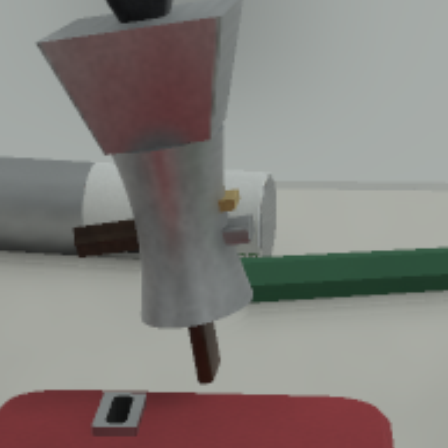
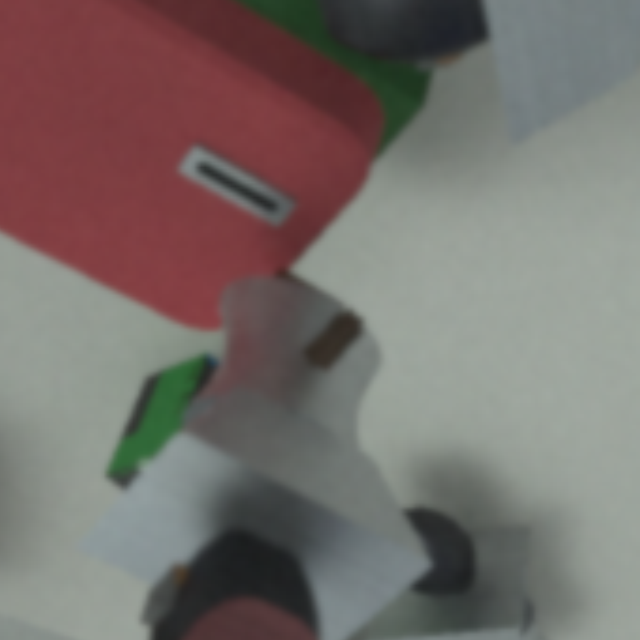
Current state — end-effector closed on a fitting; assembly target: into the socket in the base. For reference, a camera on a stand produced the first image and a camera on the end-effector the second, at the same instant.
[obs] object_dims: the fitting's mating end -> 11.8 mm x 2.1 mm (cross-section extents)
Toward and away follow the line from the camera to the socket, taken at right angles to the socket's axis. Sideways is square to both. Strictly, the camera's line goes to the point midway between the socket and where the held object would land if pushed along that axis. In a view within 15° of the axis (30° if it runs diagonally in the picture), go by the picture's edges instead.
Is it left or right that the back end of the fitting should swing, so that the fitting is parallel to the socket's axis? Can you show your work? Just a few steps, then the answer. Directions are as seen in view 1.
Tip at [209, 372]
30 mm back along its center line: [169, 149]
If it were straight, that would be at [213, 146]
The difference has a component of 43.5 px left
At about 7.87 px/mm, that's 43.5 / 7.87 = 5.5 mm
Its back end leans asin(5.5 / 30) = 11° that way, so its tip points right
So: right
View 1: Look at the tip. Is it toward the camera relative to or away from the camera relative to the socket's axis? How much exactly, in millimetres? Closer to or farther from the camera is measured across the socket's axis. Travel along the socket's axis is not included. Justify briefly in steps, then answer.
View 1: tip at [209, 372], socket at [119, 409]
View 2: tip at [311, 290], socket at [237, 187]
Let g be the gap along the axis, d the offset away from view 1's camera, and s the offset to the right in view 1
s ≈ 11.3 mm
In view 1 it looks 4.8 mm out along the axis: 0.96 g + 0.28 d - 0.01 s = 4.8
In view 2 it looks 14.8 mm across the axis (right is positive): 0.99 d - 0.12 s = 14.8
Solving: g = 0.4 mm, d = 16.3 mm
So: away, 16.3 mm
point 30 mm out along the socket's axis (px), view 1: [120, 168]
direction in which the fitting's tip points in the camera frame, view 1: [0.14, 0.96, 0.26]
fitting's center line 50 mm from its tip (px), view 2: [250, 579]
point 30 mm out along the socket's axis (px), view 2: [165, 362]
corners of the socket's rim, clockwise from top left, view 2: [200, 158], [281, 204], [272, 215], [192, 170]
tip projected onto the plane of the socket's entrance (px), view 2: [311, 288]
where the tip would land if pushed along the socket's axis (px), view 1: [209, 375]
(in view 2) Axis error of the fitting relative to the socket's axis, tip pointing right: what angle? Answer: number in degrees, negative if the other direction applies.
-3
